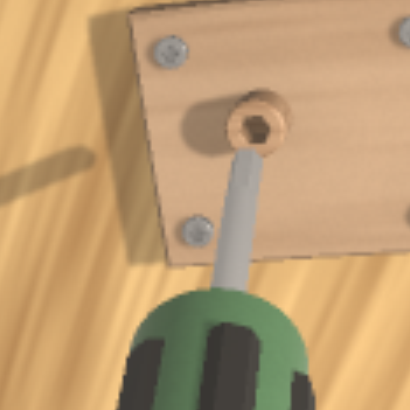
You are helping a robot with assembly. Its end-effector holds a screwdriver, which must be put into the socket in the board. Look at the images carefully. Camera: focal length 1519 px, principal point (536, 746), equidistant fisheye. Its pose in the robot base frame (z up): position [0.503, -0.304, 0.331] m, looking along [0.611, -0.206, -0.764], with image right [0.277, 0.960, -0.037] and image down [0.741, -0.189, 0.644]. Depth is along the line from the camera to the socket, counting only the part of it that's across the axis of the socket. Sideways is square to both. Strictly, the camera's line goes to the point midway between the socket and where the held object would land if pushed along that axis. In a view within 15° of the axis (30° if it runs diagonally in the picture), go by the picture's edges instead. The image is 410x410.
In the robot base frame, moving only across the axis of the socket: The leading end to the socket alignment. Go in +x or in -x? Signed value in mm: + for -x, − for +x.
1.3
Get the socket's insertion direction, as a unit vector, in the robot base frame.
[0.00, 0.00, -1.00]
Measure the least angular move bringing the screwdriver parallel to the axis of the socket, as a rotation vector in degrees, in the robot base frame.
[4, -11, 0]
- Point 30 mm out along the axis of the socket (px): (198, 212)
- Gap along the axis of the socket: 8.7 mm
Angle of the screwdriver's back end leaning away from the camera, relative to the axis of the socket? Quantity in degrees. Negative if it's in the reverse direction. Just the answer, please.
4
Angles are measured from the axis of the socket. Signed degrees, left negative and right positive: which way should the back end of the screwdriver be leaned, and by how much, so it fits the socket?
-11°
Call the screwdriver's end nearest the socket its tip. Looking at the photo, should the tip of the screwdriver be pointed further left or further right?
It should be pointed further right.
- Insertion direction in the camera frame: [0.04, -0.64, 0.76]
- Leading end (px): (247, 160)
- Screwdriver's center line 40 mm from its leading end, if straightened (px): (163, 289)
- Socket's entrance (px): (254, 130)
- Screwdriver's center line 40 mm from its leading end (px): (220, 348)
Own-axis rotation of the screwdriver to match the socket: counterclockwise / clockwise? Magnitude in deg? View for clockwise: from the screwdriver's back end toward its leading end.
Can't tell exactly from this view: somewhere between 16° clockwise and 13° counterclockwise. A closer look or another angle would help.
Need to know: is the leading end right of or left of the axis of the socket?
Right
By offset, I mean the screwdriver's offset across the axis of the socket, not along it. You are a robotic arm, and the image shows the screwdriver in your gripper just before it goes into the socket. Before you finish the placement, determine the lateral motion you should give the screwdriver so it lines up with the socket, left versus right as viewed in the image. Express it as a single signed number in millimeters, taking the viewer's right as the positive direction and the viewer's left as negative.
-1.4 mm
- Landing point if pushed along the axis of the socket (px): (261, 138)
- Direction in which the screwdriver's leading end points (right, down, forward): [-0.08, -0.76, 0.64]
